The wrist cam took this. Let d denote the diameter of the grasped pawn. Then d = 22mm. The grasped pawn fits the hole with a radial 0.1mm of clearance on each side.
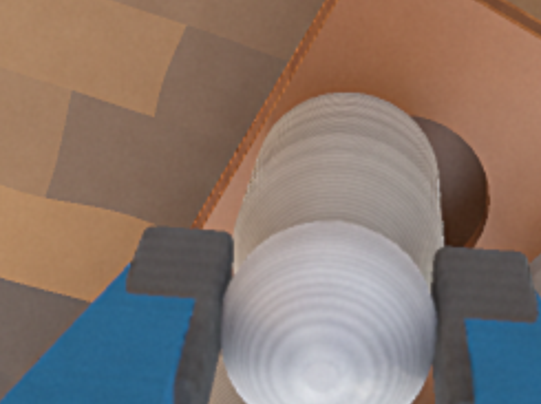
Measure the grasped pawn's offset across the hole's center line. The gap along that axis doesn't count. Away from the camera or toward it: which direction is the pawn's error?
Toward the camera.
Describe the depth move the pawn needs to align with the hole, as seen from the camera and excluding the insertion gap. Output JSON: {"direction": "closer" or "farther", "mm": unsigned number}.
{"direction": "farther", "mm": 4.4}
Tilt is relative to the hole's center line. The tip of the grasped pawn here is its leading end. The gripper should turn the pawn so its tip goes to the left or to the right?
So the tip goes to the left.
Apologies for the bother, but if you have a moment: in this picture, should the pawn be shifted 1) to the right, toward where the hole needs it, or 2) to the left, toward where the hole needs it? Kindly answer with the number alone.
1
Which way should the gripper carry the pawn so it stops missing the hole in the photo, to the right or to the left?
It should carry it to the right.
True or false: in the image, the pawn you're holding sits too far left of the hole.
True
